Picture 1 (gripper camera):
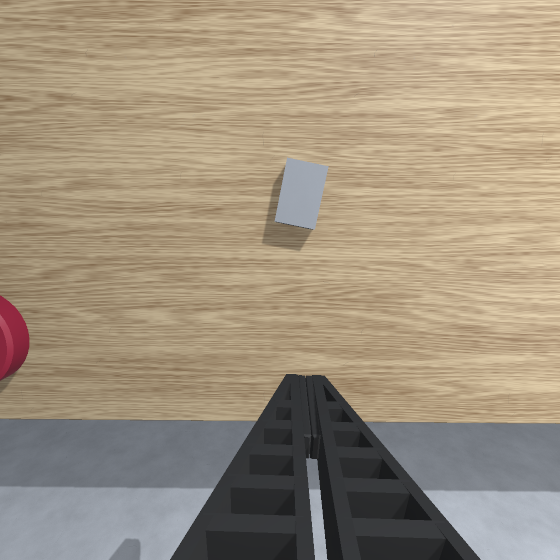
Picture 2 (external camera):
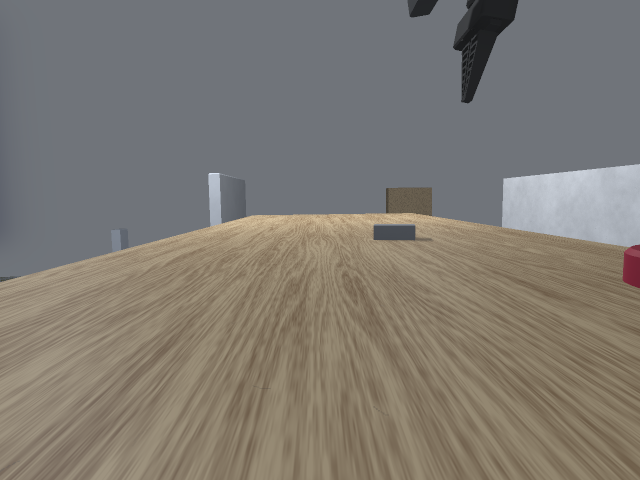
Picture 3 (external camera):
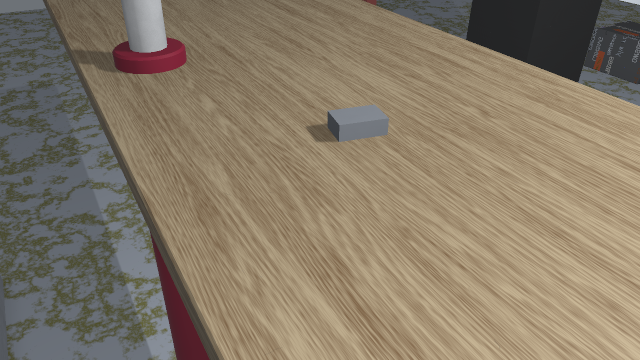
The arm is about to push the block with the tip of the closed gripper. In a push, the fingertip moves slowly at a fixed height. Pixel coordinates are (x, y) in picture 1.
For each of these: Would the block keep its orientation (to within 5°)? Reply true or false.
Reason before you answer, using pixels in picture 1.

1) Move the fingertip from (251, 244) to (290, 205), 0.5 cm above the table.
Center of mass: (300, 195)
The line of the push goes through the center of mass.
That leaves almost no lever to turn it.
Answer: true
